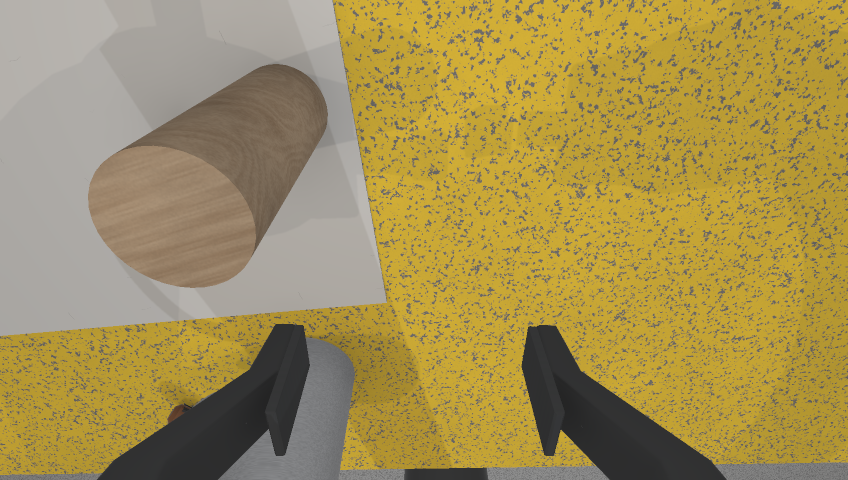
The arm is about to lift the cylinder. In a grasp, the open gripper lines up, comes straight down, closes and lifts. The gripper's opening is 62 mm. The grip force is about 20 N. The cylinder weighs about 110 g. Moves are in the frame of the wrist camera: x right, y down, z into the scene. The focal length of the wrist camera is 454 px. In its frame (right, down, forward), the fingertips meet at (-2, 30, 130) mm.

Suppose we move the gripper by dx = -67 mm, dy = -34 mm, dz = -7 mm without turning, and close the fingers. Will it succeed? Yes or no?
No
